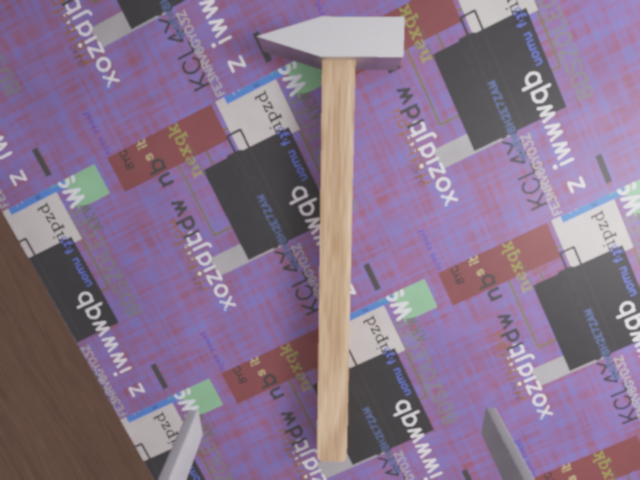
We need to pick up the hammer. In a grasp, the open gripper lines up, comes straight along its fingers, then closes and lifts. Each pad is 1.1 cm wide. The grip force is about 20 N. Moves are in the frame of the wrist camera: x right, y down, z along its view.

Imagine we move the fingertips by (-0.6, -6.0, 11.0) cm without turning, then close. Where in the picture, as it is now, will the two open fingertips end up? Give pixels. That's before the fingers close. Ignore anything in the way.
(247, 241) and (395, 239)

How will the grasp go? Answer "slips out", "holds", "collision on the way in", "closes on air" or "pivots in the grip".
pivots in the grip

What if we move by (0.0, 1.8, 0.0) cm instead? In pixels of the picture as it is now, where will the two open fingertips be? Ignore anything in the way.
(200, 474) and (482, 474)

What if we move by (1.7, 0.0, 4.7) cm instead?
(269, 371) and (473, 369)

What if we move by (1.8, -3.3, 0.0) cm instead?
(255, 325) and (538, 322)

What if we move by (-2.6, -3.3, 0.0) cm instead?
(122, 322) and (402, 319)

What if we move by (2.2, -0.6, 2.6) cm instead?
(275, 374) and (507, 372)
